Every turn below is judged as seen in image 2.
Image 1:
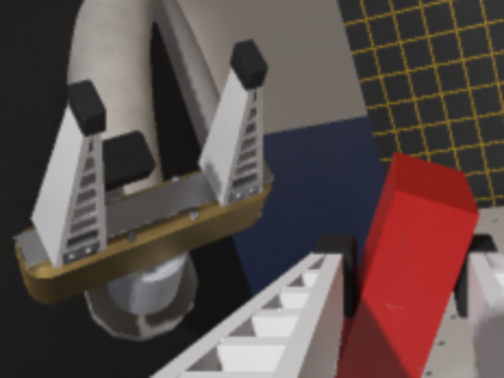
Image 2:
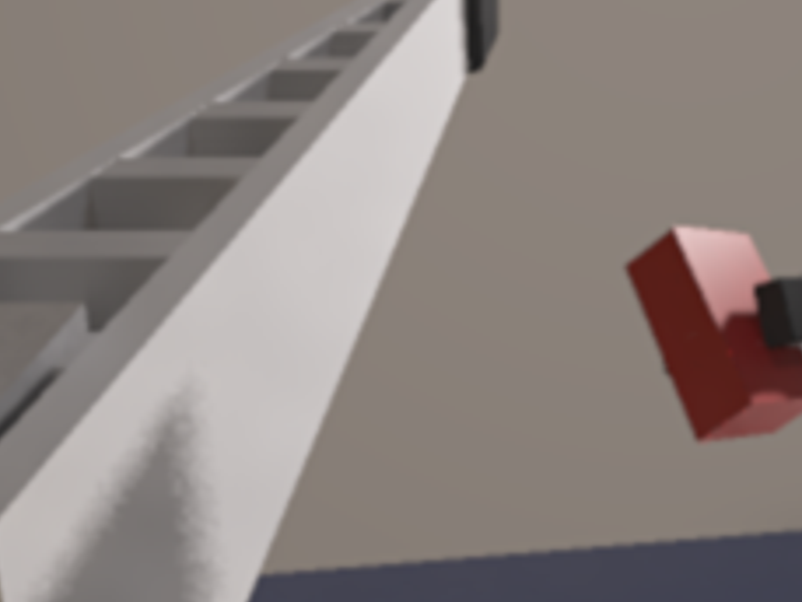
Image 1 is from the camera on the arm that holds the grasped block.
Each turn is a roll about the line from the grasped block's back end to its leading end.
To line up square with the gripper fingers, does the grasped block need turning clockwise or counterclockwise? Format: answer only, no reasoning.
clockwise
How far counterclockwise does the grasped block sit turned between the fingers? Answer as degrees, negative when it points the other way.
18
